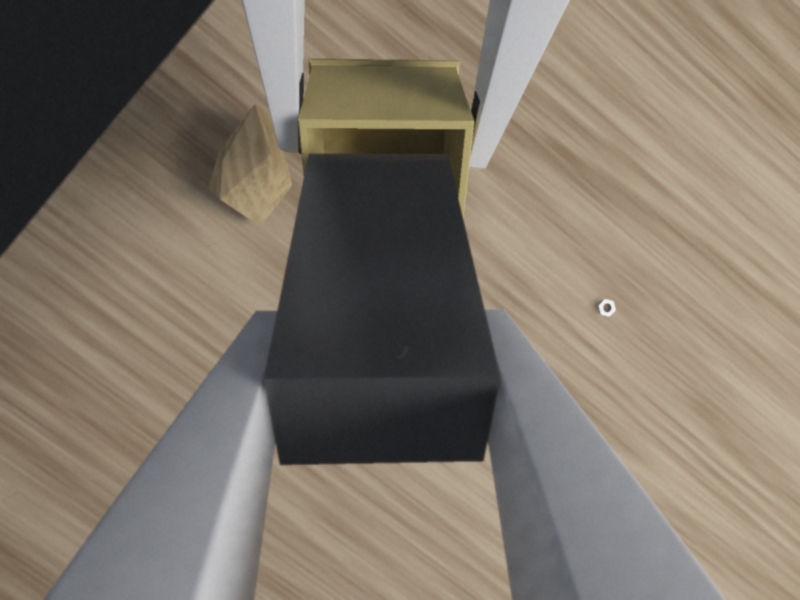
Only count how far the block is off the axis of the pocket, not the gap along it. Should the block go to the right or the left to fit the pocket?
It should go to the right.
